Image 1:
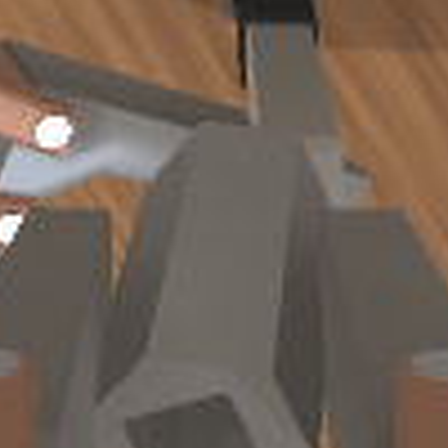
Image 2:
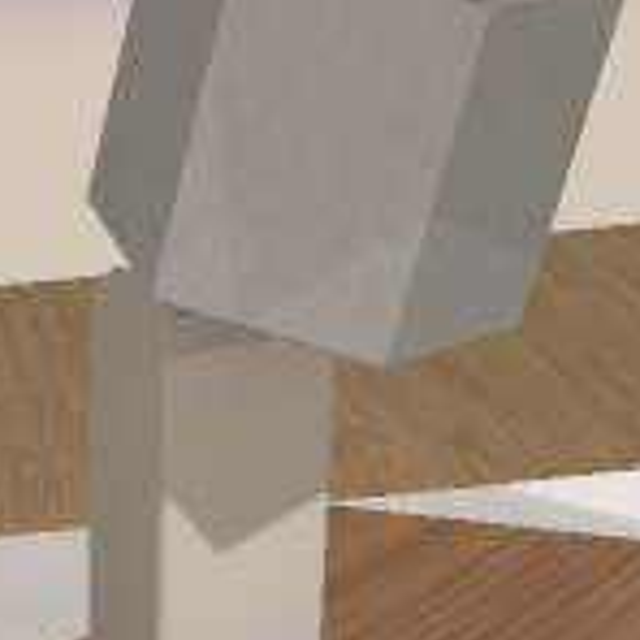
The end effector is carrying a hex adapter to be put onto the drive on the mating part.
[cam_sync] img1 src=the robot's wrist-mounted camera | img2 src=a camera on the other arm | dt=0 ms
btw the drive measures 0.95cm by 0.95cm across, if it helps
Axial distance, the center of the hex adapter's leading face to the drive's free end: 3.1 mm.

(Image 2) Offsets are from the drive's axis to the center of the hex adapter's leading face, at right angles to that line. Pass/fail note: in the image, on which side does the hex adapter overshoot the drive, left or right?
Right

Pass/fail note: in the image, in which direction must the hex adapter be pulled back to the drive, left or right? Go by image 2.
Left

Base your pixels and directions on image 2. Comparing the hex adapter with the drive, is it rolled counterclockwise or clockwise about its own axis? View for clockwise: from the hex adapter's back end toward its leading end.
counterclockwise

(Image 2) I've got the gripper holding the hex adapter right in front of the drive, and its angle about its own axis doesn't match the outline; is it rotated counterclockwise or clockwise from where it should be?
It's rotated 22.6° counterclockwise from where it should be.

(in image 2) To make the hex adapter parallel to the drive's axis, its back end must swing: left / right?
left

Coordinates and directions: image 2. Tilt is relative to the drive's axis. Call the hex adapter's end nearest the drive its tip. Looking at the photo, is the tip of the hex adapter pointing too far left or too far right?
It's pointing too far left.

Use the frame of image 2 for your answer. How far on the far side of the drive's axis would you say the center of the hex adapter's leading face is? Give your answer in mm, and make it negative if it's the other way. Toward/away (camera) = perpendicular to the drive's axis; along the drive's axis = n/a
-5.4

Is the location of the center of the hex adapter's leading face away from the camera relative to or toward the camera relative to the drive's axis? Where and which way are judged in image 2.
toward
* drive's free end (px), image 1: (300, 181)
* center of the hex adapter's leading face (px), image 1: (240, 199)
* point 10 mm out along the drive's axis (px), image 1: (305, 209)
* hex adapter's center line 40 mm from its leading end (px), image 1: (203, 411)
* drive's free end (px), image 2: (213, 282)
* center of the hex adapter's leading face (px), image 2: (298, 267)
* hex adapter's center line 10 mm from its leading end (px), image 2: (353, 66)
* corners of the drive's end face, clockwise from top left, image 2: (108, 265), (247, 243), (321, 298), (175, 323)
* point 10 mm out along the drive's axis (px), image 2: (219, 87)
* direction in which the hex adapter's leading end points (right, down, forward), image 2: [-0.21, 0.88, 0.42]
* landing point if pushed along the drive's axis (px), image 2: (295, 329)
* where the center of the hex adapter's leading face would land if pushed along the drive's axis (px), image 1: (239, 190)

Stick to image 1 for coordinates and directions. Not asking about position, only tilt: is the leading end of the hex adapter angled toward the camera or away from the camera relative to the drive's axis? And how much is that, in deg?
toward, 9.9 deg

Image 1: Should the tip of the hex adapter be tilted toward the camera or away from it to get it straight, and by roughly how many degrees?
Away from the camera, 9.9°
